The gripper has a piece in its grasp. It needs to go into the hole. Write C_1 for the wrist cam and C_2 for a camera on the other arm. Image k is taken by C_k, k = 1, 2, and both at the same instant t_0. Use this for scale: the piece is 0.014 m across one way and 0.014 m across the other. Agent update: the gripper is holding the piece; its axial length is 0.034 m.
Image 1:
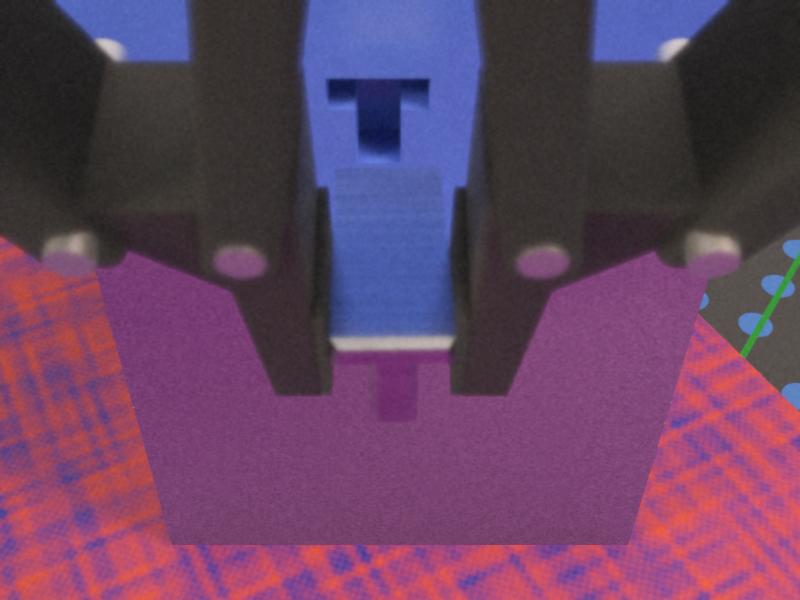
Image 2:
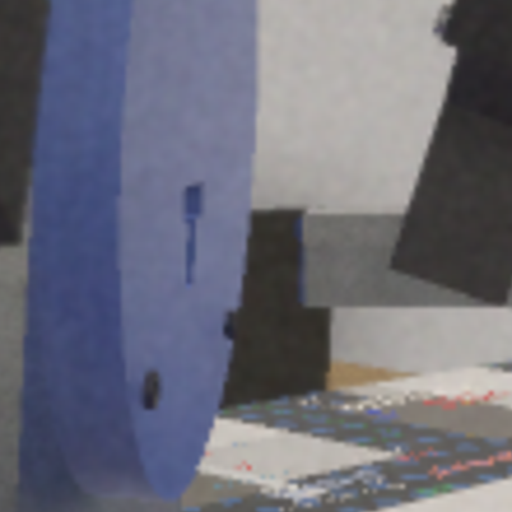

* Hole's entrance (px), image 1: (378, 122)
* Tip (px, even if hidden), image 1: (388, 205)
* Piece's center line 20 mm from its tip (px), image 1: (390, 302)
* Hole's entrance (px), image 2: (191, 235)
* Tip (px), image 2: (300, 257)
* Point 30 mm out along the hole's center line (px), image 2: (394, 246)
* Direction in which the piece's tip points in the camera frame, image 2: [-1.00, 0.00, 0.02]
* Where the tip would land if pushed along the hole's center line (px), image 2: (192, 252)
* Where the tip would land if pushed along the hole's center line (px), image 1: (388, 136)
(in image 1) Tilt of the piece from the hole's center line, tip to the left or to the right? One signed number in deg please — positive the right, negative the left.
-1
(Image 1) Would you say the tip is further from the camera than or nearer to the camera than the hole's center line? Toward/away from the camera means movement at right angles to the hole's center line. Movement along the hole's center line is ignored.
Further
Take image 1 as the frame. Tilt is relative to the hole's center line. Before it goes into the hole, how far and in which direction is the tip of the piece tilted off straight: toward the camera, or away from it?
3° away from the camera
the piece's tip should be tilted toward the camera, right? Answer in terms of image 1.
yes
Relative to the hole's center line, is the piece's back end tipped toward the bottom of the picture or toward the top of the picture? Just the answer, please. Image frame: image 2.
Up
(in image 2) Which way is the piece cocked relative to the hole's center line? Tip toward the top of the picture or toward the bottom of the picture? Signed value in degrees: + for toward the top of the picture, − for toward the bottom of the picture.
-3
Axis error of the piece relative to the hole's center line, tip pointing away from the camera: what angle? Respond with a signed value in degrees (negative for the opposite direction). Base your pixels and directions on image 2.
-1
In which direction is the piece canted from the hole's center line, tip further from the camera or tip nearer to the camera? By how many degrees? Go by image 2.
1 degree nearer
